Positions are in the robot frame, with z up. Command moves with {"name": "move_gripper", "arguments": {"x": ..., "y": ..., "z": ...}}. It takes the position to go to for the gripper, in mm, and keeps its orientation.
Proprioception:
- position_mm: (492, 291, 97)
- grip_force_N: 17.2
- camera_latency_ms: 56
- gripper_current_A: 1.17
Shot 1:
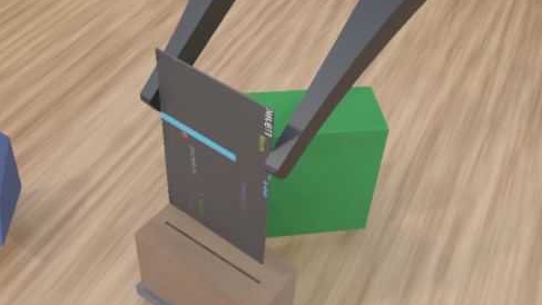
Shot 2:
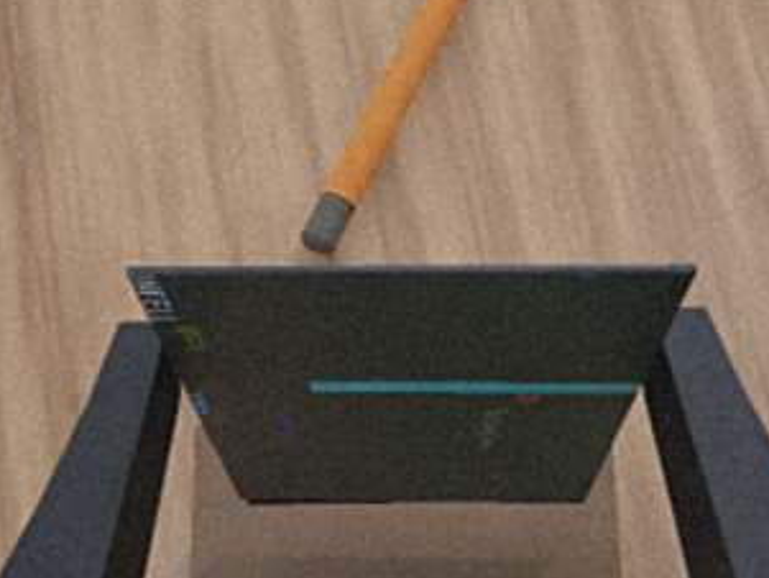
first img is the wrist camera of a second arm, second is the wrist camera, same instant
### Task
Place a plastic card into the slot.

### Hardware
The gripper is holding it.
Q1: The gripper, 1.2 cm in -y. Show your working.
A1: Now at (492, 291, 97)
Move by (0, -12, 0)
x: 492 + 0 = 492
y: 291 - 12 = 279
z: 97 + 0 = 97
=> {"name": "move_gripper", "arguments": {"x": 492, "y": 279, "z": 97}}
